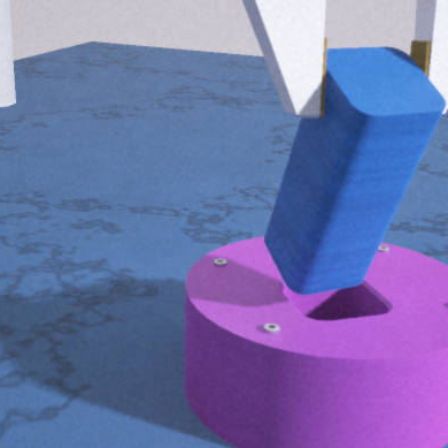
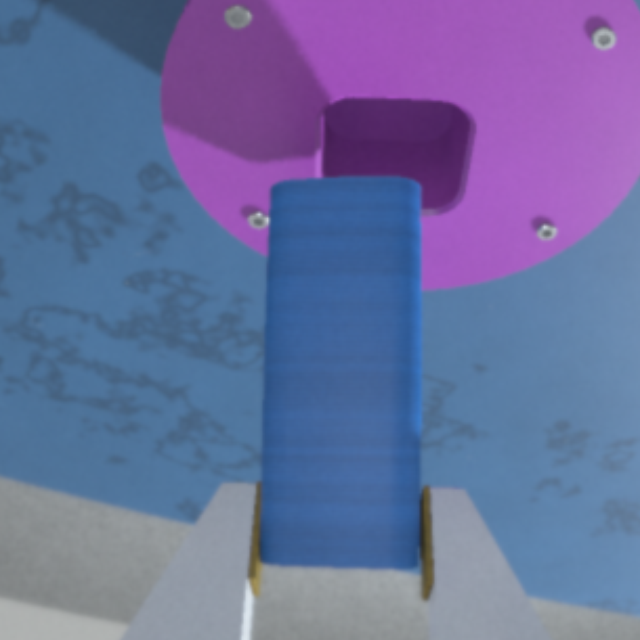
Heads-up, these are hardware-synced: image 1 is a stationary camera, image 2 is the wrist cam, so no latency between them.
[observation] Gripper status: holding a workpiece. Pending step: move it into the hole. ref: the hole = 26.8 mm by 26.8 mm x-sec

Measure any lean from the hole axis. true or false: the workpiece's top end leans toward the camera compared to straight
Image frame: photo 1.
true
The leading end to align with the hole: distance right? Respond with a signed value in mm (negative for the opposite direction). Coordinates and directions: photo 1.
7.1
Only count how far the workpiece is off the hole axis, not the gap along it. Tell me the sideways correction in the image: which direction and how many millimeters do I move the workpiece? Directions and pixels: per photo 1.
Right, 7.1 mm
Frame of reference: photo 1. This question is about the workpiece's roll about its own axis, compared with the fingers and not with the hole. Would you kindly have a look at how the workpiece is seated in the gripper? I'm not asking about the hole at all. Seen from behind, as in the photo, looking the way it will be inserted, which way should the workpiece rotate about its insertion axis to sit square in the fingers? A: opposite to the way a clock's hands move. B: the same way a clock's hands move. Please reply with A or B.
B
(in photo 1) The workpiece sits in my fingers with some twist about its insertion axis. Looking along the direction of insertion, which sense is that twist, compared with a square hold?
Counterclockwise
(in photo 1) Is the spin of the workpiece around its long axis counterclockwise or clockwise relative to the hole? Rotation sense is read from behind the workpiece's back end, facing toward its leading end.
Counterclockwise
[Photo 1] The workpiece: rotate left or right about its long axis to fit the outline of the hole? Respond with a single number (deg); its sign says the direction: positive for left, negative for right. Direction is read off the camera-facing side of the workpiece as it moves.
6
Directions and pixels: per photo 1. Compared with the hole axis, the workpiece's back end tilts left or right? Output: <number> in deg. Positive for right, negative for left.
12
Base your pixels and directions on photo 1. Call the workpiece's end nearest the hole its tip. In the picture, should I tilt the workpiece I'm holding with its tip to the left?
No
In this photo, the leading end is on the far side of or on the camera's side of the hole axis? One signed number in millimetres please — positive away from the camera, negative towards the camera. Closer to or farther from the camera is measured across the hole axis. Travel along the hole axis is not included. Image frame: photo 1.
-3.6
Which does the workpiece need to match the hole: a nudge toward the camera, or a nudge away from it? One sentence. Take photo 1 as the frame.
It needs a nudge away from the camera.
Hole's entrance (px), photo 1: (335, 296)
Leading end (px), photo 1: (314, 257)
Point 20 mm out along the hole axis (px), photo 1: (341, 232)
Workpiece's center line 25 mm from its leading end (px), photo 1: (338, 193)
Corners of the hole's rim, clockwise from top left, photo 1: (276, 282), (355, 274), (396, 311), (311, 321)
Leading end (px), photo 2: (349, 204)
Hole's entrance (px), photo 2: (393, 159)
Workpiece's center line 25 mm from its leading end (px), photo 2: (347, 345)
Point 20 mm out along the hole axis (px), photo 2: (396, 233)
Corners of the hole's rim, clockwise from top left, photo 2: (319, 99), (474, 105), (456, 214), (321, 209)
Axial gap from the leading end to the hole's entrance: 13.0 mm
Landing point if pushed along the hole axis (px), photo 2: (350, 158)
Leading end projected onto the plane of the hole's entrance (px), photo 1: (310, 299)
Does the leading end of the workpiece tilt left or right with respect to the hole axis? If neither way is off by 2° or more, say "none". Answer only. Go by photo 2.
none
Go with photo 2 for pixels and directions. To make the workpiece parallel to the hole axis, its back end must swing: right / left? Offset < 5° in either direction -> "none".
none
